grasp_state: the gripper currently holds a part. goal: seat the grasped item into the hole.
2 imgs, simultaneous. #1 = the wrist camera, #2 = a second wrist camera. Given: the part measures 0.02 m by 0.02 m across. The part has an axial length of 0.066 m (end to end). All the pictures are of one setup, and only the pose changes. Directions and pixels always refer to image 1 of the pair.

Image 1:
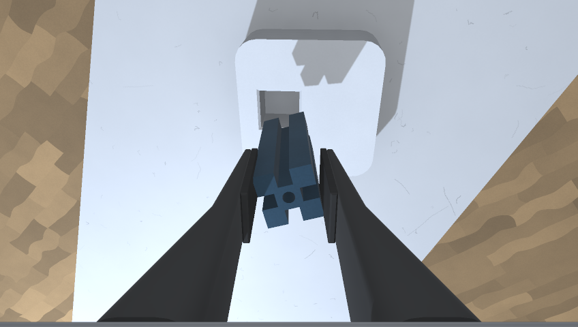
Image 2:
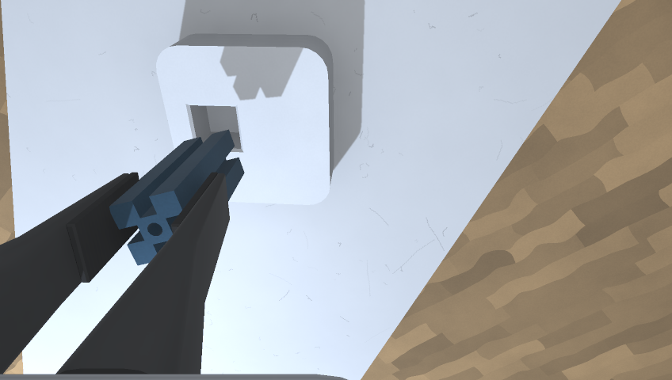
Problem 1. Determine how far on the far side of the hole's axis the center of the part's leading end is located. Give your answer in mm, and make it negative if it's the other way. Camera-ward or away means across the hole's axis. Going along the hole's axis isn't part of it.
1.0

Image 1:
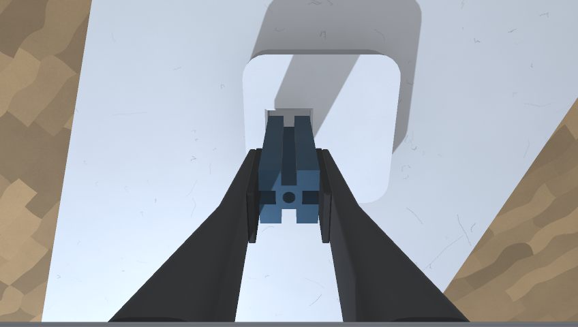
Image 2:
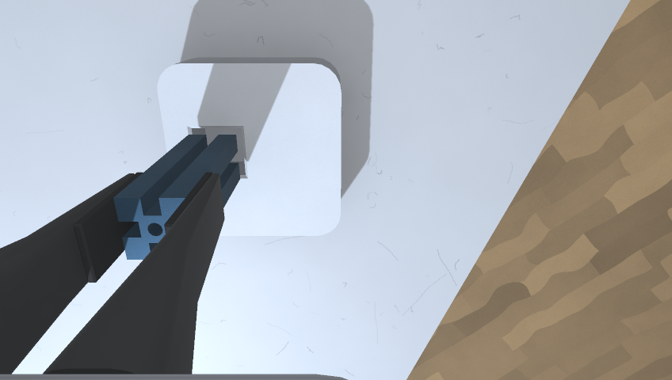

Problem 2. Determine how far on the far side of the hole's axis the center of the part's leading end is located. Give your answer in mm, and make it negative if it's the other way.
0.0

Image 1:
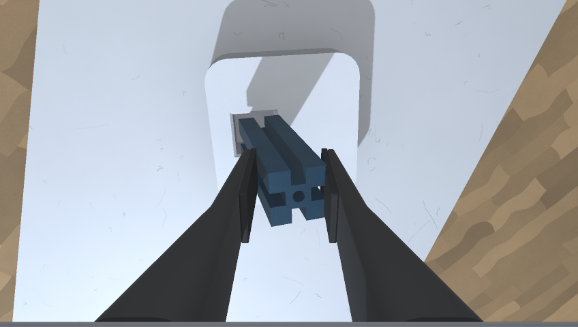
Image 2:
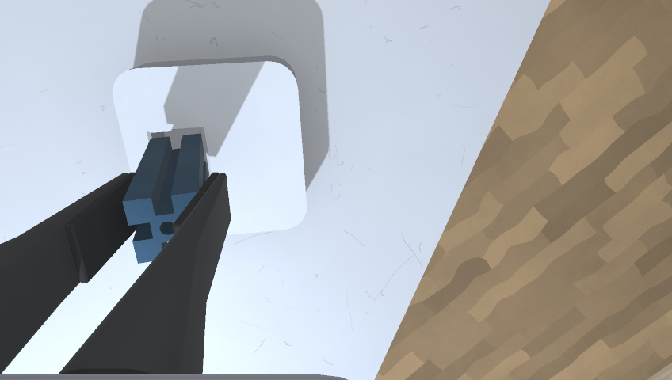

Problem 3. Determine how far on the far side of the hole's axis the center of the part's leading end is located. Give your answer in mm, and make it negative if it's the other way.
-1.2

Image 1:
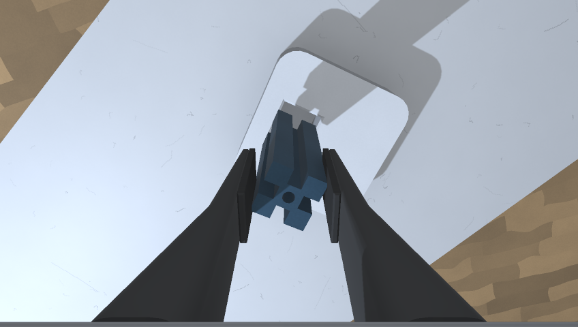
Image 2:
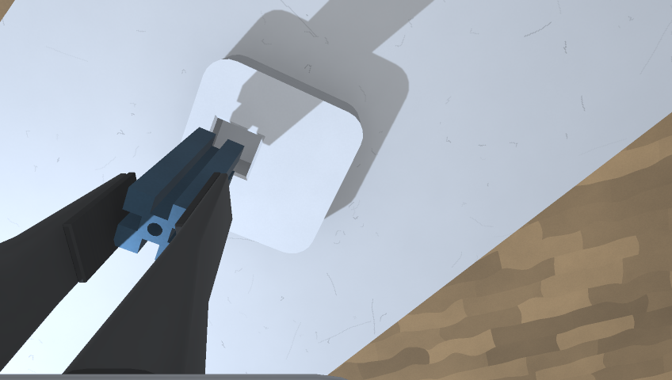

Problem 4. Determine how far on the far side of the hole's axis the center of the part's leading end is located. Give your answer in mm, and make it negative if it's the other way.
-1.6
